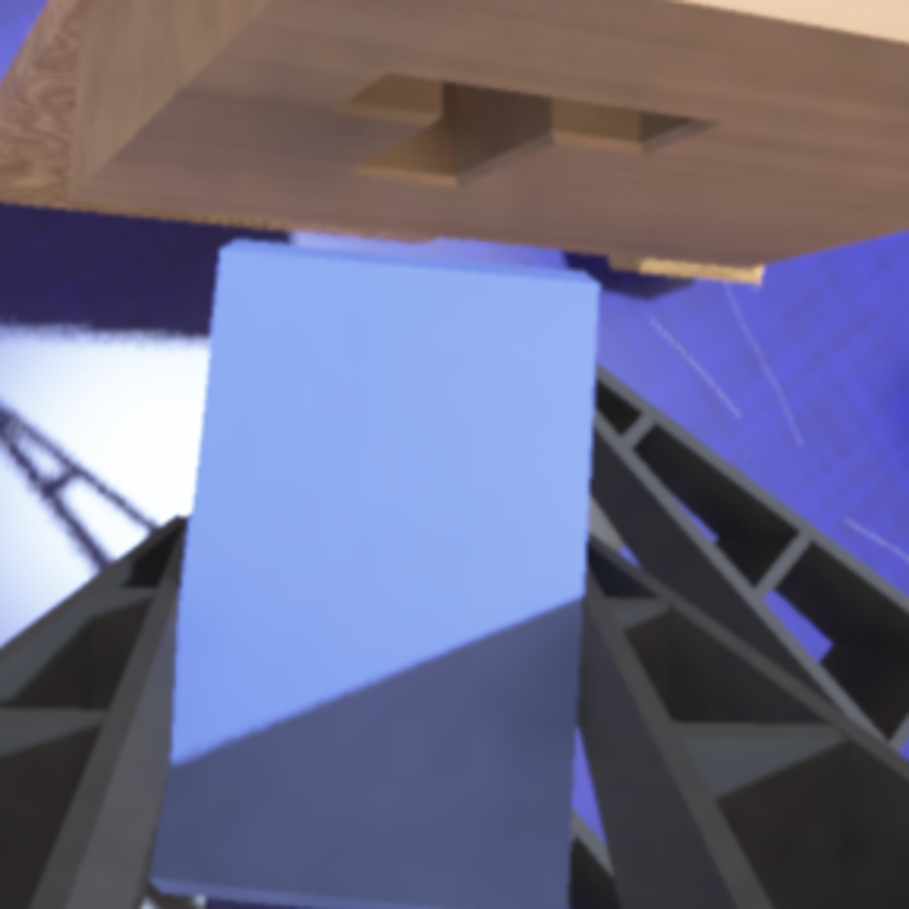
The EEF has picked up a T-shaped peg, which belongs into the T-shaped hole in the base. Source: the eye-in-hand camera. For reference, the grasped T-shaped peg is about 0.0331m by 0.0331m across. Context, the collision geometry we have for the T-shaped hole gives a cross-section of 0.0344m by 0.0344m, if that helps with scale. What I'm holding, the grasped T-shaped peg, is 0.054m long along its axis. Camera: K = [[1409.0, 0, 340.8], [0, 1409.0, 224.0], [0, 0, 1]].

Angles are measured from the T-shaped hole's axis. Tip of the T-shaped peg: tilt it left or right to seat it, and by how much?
Left by 4°
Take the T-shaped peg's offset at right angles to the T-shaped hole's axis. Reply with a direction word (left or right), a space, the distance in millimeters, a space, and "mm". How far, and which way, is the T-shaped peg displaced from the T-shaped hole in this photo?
left 7.4 mm
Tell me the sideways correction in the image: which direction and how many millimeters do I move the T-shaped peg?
Right, 7.4 mm
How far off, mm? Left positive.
7.4 mm
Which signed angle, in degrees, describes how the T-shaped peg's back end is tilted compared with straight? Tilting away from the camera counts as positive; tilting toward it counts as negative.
-2°
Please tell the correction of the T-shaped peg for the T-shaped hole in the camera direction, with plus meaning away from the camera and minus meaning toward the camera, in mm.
+6.2 mm
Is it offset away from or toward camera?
Toward
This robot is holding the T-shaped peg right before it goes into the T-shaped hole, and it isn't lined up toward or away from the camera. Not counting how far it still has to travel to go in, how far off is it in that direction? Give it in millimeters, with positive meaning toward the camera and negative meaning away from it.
+6.2 mm
